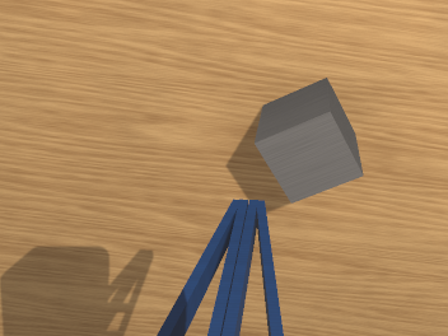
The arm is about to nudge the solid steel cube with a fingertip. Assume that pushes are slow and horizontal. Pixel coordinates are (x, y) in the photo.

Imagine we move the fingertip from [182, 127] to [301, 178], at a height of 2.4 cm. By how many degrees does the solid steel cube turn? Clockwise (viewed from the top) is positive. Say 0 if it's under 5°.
-26

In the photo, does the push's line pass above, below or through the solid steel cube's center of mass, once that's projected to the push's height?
Below it

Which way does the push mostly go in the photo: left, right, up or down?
right
